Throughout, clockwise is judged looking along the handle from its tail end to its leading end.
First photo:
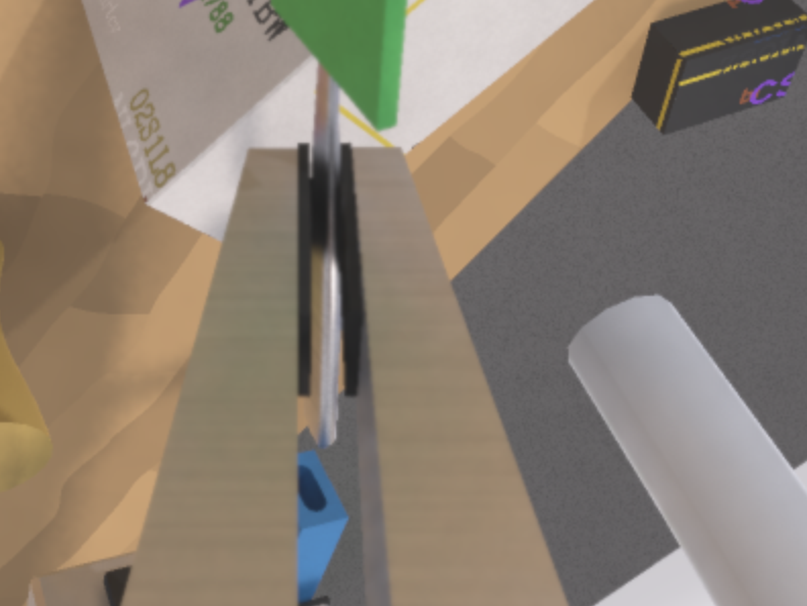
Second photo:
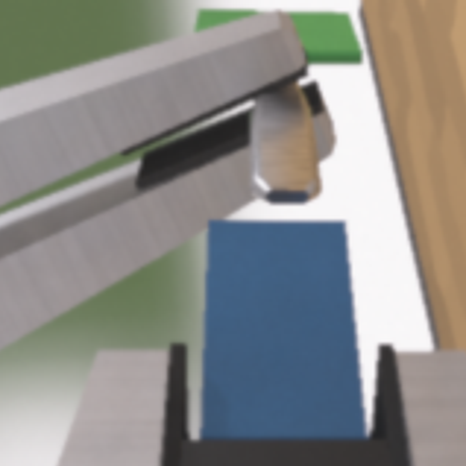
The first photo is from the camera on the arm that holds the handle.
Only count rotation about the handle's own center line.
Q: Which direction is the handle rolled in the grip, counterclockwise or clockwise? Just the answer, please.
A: Counterclockwise

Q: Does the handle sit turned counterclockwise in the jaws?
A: Yes
